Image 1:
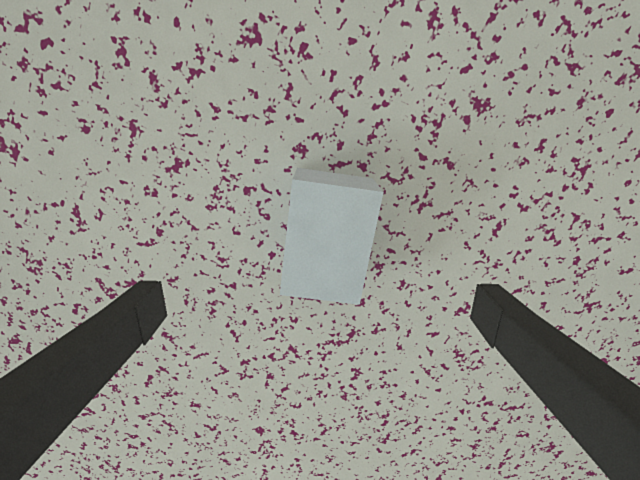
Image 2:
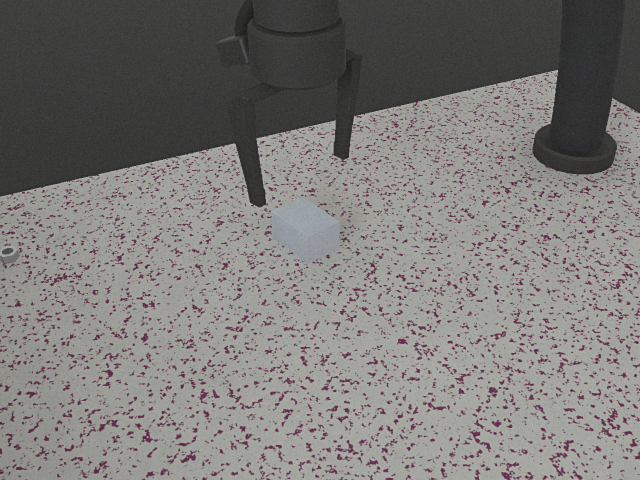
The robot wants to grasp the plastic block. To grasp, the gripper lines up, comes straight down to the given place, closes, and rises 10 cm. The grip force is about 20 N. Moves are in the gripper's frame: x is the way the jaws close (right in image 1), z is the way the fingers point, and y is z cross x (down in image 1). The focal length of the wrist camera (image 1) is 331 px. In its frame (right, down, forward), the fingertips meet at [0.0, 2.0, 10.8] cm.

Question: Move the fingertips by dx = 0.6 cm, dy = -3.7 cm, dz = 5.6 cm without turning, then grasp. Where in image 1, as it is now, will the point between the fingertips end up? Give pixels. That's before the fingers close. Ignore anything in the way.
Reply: [334, 161]

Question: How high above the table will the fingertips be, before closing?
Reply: 1.9 cm

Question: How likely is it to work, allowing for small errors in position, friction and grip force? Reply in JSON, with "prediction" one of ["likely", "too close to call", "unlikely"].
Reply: {"prediction": "unlikely"}
